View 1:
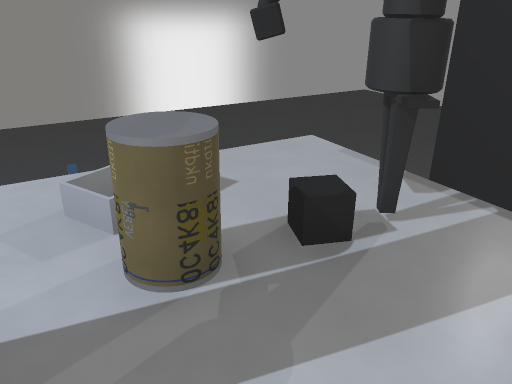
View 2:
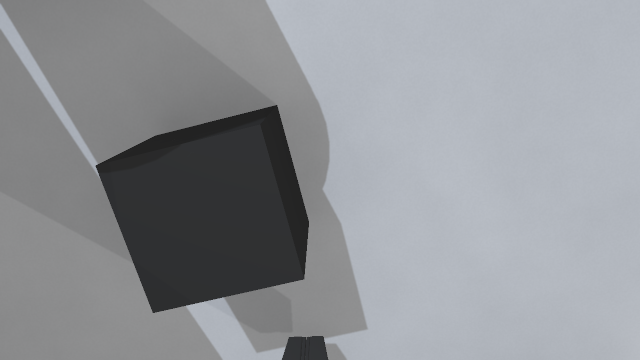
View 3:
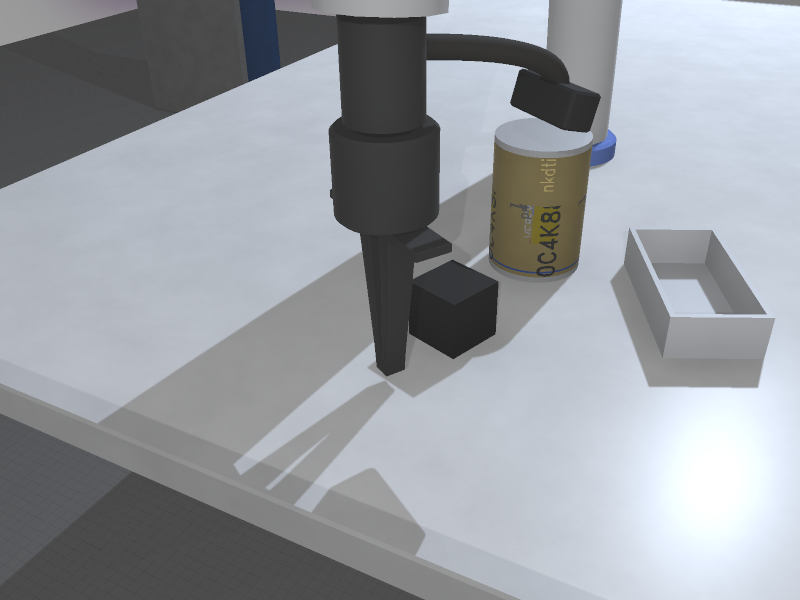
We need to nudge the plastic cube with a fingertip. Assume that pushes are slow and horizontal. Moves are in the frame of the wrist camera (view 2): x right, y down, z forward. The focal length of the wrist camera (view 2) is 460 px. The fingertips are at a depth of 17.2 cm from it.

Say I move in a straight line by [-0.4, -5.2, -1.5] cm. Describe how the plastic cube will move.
It slides, and turns counterclockwise by about 20° (seen from above).

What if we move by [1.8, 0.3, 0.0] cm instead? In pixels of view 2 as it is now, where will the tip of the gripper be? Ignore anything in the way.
[354, 359]

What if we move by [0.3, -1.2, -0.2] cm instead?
[315, 323]
